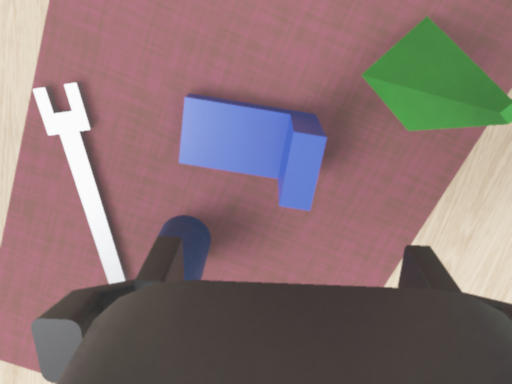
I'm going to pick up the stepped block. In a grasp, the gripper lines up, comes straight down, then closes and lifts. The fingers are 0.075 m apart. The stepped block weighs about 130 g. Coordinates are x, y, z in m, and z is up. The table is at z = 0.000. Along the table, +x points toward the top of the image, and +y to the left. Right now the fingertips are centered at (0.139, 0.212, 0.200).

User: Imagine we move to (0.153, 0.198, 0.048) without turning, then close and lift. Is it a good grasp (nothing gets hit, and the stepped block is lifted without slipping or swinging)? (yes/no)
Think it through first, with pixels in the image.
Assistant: Open fingertips: (247, 120) and (359, 123)
Their height above the table: 0.048 m
Way in: clear.
The fingers overlap it by 0.021 m from their tips.
Width at the pads: 0.021 m
Once gripped, the pads press on it head-on.
Weight: about 130 g
Center of mass: (266, 146), 0.034 m horizontally from the middle of where it's gripped
The pads can hold that.
Answer: yes

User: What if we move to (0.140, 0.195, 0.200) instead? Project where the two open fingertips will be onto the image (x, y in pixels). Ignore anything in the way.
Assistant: (230, 256) and (449, 264)

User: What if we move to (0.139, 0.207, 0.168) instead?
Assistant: (210, 217) and (390, 223)
